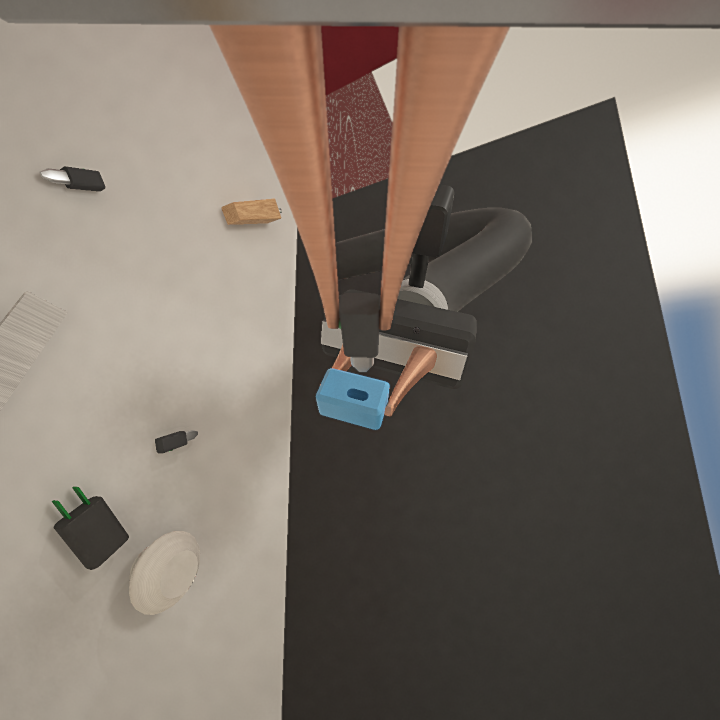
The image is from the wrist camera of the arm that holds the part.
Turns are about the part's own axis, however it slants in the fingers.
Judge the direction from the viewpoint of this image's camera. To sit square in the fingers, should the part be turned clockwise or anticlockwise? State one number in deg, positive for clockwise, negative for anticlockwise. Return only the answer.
-2
